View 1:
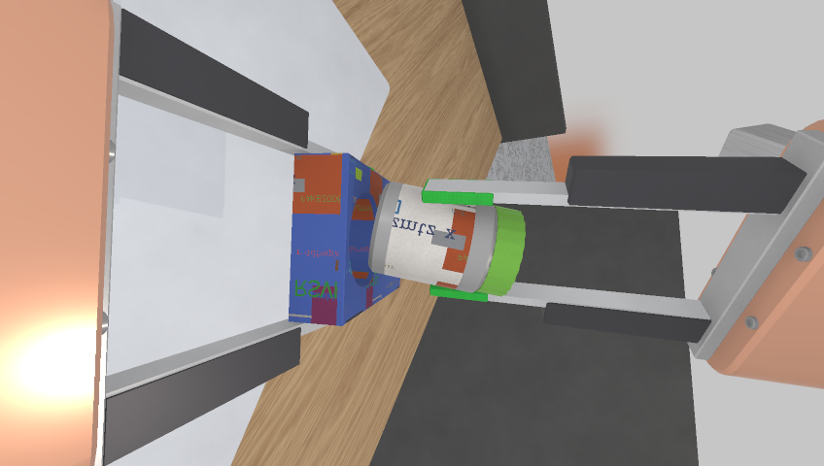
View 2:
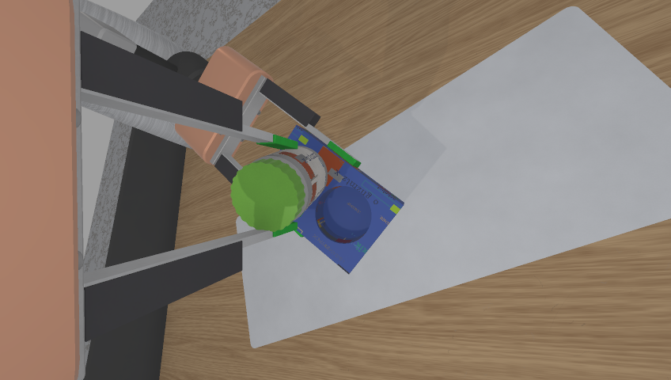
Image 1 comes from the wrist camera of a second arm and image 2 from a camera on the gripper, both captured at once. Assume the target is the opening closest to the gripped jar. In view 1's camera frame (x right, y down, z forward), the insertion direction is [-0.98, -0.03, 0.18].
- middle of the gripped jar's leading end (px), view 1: (378, 225)
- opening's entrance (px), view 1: (366, 239)
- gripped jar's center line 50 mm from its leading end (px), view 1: (480, 247)
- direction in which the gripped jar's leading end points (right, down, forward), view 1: [-0.98, -0.21, 0.00]
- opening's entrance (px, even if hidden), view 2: (296, 178)
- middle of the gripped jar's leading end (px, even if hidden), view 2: (301, 173)
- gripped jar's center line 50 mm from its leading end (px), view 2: (273, 191)
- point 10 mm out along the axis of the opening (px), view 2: (291, 178)
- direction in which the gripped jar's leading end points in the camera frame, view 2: [0.22, -0.28, 0.93]
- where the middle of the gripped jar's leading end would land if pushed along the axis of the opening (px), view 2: (303, 173)
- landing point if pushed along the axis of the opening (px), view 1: (368, 225)
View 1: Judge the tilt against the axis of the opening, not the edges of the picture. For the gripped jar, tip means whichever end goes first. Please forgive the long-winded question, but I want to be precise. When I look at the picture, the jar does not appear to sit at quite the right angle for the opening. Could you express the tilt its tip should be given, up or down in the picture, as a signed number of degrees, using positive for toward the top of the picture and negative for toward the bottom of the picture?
-10°
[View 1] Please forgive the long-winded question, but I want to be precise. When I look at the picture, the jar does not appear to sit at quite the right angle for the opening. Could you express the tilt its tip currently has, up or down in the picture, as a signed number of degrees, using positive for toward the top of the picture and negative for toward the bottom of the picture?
+10°
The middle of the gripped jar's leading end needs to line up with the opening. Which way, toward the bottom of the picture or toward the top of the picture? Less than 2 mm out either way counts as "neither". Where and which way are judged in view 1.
down
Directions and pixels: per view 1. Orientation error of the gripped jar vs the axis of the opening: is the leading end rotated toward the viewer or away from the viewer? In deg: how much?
toward, 10°
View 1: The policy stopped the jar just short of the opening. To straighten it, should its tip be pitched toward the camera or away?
Its tip should be pitched away from the camera.
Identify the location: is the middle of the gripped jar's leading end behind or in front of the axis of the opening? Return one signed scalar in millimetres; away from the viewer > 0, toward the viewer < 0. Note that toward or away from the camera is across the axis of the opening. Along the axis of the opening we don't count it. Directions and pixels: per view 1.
+2.4
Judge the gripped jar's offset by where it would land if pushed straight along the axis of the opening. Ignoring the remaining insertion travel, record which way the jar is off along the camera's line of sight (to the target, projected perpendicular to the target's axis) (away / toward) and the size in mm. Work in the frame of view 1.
Away, 2.4 mm
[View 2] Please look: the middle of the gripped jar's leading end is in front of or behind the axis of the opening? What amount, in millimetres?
in front, 5.7 mm
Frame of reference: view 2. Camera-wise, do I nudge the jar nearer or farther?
farther
